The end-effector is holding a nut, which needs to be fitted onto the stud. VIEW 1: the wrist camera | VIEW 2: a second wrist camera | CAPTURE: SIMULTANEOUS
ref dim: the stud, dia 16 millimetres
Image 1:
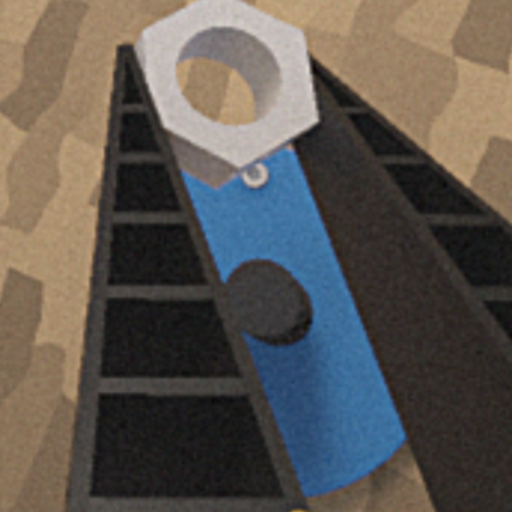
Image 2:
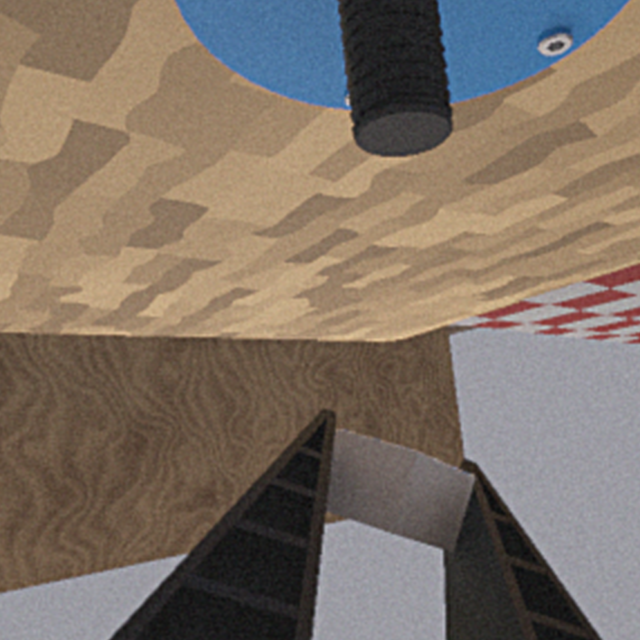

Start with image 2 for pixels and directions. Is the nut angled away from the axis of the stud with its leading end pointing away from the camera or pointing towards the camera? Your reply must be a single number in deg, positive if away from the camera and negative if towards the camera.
6

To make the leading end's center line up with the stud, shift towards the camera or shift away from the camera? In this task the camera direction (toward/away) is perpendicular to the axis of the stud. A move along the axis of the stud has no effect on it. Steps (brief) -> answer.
Leading end at x=398, y=453, stud at x=404, y=136
Gap along the axis ≈ 47.5 mm
Pushed straight on, it lands at x=369, y=202
Its miss has a component of 61.1 px away from the camera
Scale that way ≈ 2.41 px/mm
Offset = 61.1 / 2.41 = 25.4 mm
Answer: Towards
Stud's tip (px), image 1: x=261, y=297
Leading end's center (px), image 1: x=206, y=103
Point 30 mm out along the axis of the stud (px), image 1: x=236, y=277
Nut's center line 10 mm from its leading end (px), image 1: x=222, y=82
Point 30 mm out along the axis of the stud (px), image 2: x=428, y=328
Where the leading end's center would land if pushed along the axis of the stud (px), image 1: x=249, y=169

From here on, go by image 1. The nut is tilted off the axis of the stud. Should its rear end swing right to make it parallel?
No

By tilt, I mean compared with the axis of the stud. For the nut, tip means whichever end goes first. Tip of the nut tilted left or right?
Left
